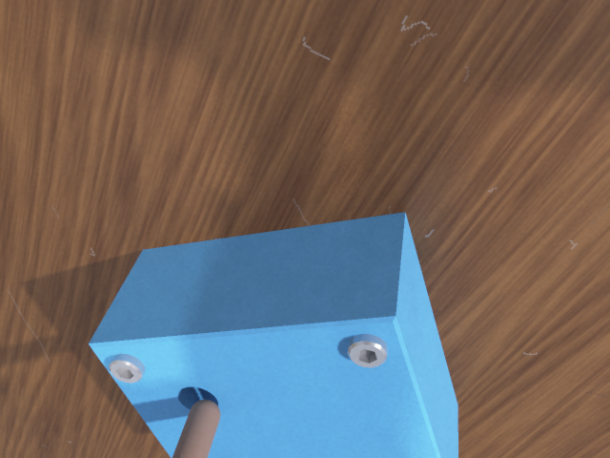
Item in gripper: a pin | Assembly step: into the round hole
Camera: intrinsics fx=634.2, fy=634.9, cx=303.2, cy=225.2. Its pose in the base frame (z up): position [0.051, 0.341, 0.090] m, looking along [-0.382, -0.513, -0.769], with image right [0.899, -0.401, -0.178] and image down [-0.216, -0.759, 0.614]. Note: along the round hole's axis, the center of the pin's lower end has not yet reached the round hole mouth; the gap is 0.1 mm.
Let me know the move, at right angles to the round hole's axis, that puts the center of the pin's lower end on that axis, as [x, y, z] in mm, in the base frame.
[-1.9, 0.9, 0.0]
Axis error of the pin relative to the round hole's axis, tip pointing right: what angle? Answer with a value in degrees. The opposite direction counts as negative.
0
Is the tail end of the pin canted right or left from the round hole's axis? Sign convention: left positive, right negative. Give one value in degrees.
0
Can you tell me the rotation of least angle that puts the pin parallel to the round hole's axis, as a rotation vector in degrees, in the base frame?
[0, 0, 0]
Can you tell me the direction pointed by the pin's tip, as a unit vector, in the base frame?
[0.00, 0.00, -1.00]
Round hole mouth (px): (198, 400)
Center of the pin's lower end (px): (209, 402)
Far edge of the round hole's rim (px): (194, 411)
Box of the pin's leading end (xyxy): [202, 398, 216, 407]
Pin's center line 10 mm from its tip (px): (191, 453)
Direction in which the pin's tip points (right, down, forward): [0.18, -0.61, 0.77]
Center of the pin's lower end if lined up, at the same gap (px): (197, 401)
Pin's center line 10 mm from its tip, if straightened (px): (191, 453)
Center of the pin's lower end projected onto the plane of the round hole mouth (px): (209, 402)
